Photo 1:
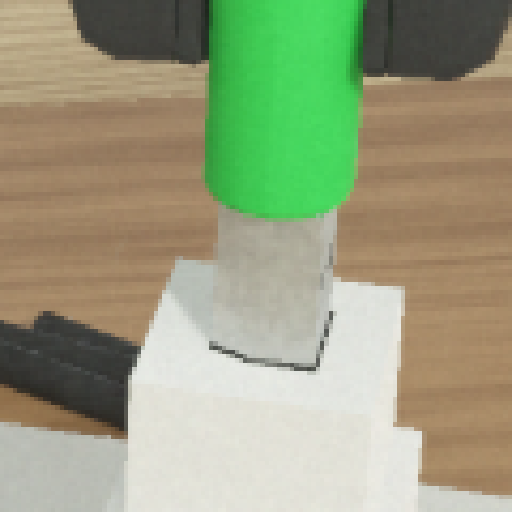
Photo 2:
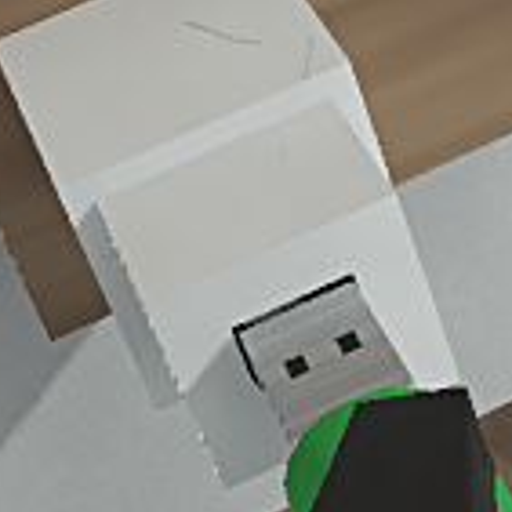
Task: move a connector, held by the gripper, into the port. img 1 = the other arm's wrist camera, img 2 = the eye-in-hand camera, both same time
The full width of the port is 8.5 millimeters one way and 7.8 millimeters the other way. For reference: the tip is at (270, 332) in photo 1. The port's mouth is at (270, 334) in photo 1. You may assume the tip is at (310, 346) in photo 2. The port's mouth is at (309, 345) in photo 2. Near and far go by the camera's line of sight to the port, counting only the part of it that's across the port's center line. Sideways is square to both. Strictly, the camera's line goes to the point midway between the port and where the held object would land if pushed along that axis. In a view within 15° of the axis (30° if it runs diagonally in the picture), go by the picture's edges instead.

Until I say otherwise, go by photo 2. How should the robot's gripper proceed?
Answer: It's lined up and straight, so guide it straight in.
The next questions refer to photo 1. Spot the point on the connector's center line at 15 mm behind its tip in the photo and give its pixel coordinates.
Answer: (281, 142)
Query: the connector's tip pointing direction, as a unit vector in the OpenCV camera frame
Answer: [-0.01, 0.90, 0.43]
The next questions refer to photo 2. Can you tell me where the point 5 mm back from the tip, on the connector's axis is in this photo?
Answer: (335, 390)
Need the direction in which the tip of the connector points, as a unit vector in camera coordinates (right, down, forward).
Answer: [-0.36, -0.49, 0.79]
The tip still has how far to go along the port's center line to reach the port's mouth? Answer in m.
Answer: 0.0002 m
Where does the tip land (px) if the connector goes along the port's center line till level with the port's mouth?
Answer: (310, 345)
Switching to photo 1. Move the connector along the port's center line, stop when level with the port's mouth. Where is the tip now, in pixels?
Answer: (270, 334)
